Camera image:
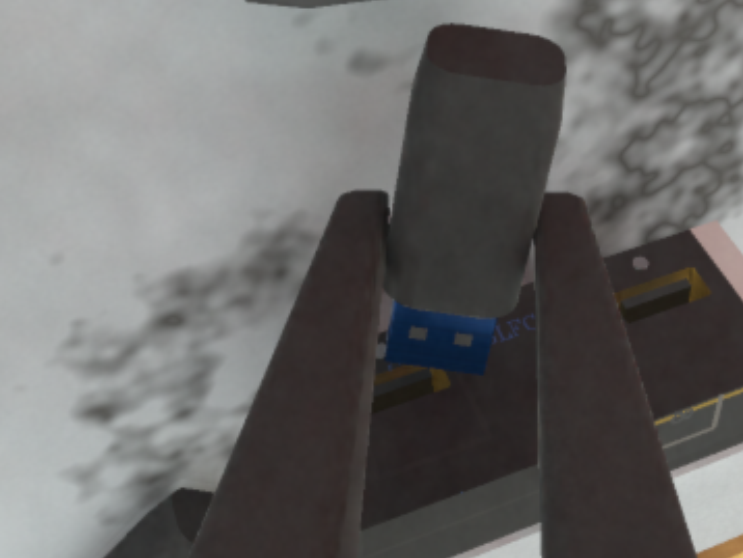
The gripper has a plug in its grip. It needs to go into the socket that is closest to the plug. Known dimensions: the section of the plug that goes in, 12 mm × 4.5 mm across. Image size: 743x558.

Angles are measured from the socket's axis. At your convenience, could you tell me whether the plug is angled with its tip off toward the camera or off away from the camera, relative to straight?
Toward
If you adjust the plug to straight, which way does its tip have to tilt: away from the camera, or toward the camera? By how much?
Away from the camera, 7 degrees
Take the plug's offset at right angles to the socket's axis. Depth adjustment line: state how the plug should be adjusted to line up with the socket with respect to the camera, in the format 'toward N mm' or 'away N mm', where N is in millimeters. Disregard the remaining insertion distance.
toward 2.4 mm
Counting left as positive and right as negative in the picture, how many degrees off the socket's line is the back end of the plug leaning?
-9°
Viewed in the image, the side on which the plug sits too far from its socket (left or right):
Right
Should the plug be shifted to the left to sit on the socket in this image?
Yes
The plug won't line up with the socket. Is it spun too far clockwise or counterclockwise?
It's spun 25° too far clockwise.
